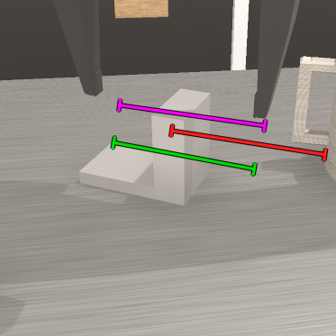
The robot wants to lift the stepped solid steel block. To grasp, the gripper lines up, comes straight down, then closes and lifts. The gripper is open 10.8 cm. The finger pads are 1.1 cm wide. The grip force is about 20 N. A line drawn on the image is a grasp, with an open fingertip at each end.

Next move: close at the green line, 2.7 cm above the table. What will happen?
It's held firmly, and lifts cleanly.
